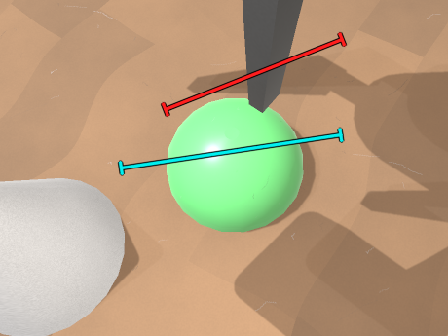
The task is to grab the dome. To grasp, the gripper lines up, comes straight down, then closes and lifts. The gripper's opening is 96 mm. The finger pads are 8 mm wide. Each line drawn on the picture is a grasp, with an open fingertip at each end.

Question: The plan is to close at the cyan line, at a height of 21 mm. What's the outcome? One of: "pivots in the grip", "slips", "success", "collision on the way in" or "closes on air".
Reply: slips
